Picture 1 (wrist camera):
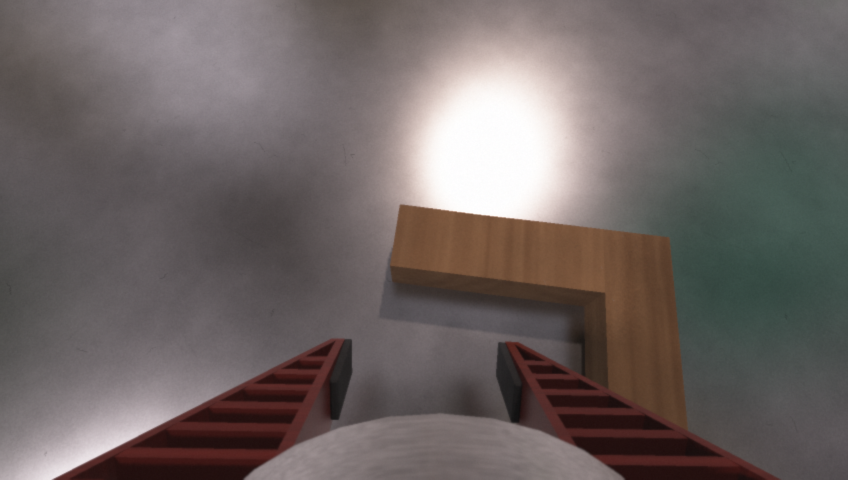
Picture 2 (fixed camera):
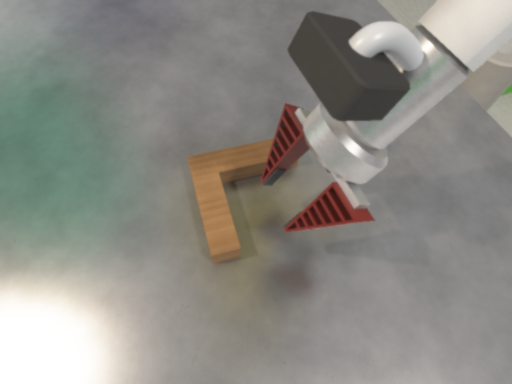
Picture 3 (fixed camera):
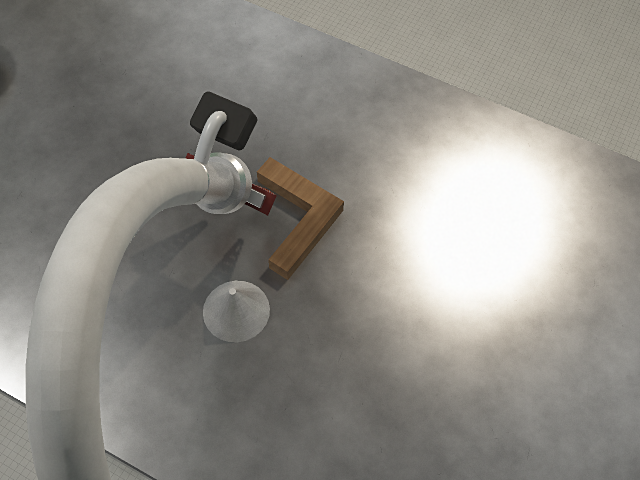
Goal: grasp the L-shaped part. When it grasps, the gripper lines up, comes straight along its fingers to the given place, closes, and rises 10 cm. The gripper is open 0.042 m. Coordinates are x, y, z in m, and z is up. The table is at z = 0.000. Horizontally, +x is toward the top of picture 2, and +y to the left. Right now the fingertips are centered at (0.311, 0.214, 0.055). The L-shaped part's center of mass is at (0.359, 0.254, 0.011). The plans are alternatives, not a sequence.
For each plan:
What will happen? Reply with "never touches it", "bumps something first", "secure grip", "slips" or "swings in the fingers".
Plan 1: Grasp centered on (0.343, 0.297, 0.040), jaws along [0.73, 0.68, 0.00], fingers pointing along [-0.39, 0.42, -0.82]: never touches it
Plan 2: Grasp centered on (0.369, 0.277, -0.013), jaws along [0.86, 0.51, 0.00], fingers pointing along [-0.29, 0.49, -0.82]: bumps something first
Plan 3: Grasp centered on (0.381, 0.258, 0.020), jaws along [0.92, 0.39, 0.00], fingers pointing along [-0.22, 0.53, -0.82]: secure grip
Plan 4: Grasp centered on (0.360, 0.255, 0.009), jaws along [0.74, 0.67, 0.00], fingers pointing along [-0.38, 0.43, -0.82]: bumps something first
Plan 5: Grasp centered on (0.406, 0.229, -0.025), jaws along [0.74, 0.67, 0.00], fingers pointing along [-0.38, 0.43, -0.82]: bumps something first
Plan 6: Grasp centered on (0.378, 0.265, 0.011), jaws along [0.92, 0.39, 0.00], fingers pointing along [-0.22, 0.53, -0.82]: secure grip
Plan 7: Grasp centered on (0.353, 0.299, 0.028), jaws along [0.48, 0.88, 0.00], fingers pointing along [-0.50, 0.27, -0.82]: never touches it
